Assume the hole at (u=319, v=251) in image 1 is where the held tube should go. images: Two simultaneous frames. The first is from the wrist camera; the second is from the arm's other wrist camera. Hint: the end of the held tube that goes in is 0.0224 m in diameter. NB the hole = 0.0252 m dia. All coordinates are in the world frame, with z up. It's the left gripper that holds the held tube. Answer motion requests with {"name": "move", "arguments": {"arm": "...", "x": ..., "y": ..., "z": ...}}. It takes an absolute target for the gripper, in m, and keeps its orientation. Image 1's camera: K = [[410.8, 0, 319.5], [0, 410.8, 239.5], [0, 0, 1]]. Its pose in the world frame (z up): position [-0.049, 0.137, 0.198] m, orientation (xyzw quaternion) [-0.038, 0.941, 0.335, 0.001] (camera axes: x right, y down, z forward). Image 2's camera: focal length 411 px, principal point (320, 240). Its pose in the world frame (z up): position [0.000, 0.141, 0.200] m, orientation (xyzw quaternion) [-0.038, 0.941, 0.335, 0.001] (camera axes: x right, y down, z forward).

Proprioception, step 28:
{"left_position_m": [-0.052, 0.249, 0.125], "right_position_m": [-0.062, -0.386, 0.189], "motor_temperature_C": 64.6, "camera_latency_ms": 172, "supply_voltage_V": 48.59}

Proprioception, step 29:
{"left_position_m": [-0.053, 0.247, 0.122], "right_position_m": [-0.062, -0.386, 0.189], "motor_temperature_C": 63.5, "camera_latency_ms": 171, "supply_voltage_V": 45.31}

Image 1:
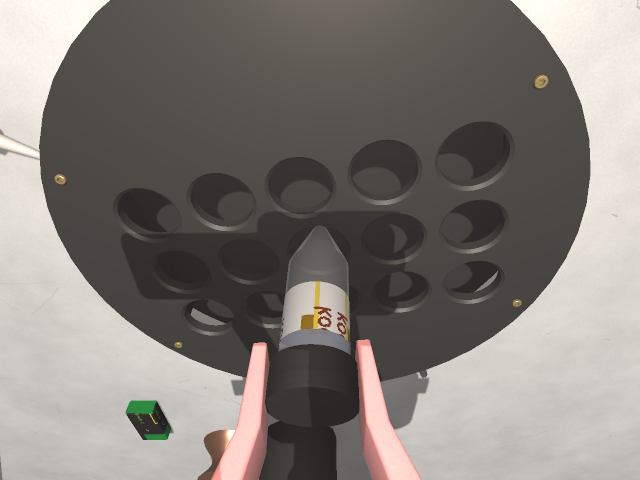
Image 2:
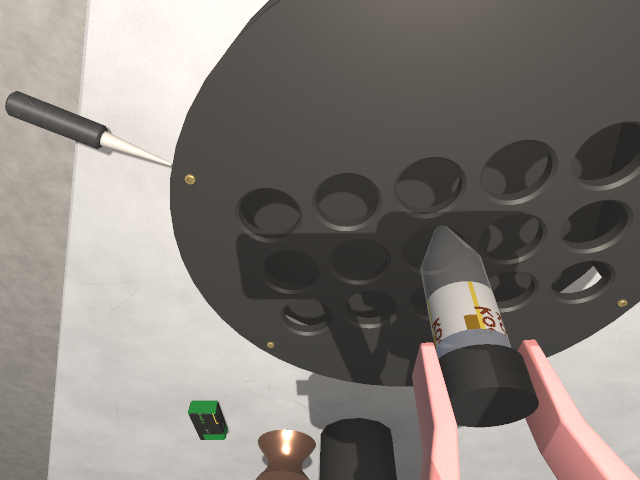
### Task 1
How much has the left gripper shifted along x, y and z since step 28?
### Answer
[-0.001, -0.002, -0.003]
